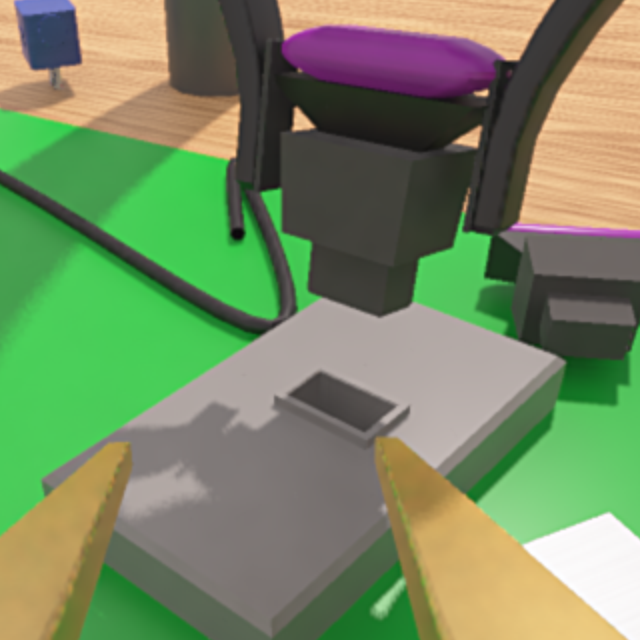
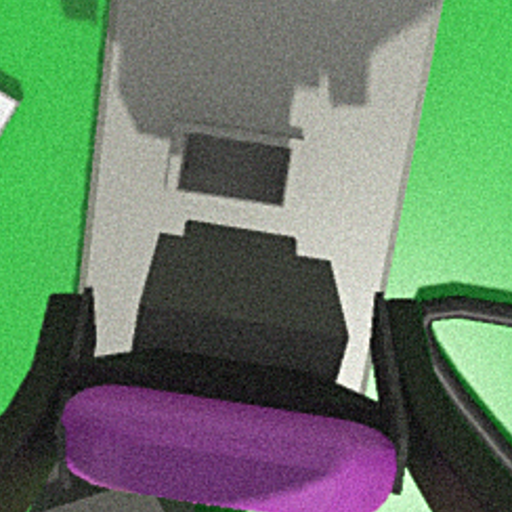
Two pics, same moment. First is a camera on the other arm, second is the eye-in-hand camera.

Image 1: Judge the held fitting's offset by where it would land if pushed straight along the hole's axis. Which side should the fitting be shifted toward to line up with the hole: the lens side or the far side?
the lens side
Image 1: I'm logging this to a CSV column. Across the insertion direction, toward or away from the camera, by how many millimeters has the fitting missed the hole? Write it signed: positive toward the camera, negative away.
-8.9
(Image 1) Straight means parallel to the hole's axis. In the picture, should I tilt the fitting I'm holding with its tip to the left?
No
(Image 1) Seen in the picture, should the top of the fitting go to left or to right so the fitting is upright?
left
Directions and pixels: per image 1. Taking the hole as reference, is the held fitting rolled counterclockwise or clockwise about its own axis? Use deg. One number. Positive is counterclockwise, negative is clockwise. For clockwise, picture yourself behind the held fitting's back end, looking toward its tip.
-3
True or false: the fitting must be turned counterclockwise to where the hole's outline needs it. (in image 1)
True
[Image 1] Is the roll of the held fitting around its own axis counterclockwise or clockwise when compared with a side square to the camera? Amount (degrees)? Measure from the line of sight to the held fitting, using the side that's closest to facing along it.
clockwise, 35 degrees
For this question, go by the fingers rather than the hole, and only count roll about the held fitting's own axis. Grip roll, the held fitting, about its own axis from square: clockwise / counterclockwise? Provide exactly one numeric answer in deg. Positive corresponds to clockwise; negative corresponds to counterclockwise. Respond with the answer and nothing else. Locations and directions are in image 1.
10
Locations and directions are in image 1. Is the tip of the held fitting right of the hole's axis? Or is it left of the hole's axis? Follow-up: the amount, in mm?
right, 2.4 mm
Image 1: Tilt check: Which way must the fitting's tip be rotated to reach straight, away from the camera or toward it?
The tip must be rotated 11° away from the camera.
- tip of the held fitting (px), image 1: (358, 300)
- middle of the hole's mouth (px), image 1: (341, 399)
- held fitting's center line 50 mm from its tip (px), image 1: (388, 68)
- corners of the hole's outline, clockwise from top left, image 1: (287, 393), (320, 369), (396, 405), (364, 431)
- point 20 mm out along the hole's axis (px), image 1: (345, 328)
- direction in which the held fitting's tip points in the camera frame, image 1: [-0.05, 0.87, 0.50]
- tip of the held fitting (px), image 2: (235, 251)
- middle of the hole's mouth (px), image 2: (233, 169)
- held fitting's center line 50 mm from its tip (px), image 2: (228, 445)
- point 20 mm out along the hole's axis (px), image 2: (227, 203)
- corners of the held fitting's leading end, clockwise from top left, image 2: (188, 219), (293, 236), (281, 282), (179, 265)
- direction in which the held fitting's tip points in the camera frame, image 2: [0.03, -0.43, 0.90]
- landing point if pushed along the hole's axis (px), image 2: (241, 208)
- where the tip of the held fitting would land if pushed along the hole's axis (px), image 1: (352, 378)
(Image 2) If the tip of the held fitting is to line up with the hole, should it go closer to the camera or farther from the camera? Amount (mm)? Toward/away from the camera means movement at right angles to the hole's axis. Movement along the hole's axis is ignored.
closer, 8.7 mm
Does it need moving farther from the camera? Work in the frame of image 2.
No.
